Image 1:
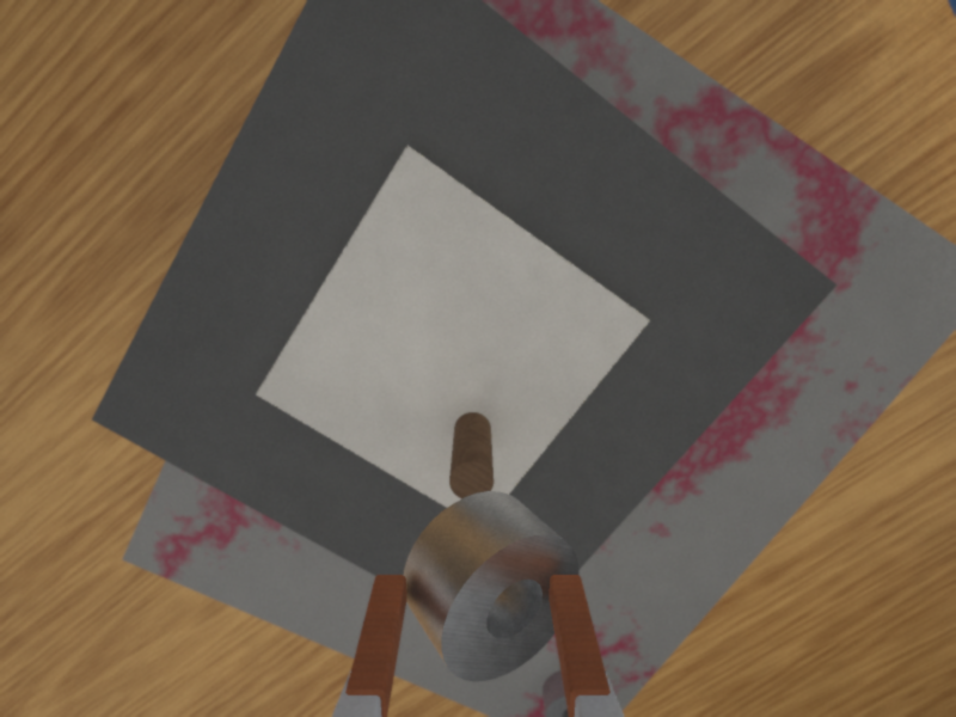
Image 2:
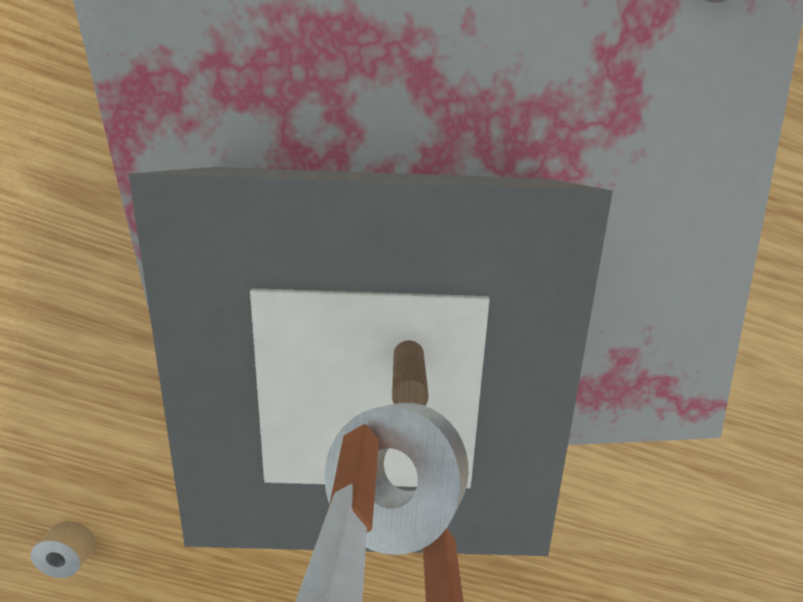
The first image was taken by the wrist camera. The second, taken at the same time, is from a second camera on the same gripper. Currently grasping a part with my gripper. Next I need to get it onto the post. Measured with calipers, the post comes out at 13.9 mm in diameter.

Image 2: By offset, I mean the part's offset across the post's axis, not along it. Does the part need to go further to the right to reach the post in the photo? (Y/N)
Y
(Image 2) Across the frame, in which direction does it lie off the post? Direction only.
left
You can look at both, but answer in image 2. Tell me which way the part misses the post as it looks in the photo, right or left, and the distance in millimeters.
Left, 1 millimeter
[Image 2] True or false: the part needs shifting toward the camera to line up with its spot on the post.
True
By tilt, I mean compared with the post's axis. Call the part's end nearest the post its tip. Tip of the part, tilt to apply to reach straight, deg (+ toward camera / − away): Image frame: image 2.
29°
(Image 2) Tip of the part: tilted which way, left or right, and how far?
14° to the right
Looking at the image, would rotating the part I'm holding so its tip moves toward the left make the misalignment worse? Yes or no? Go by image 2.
No
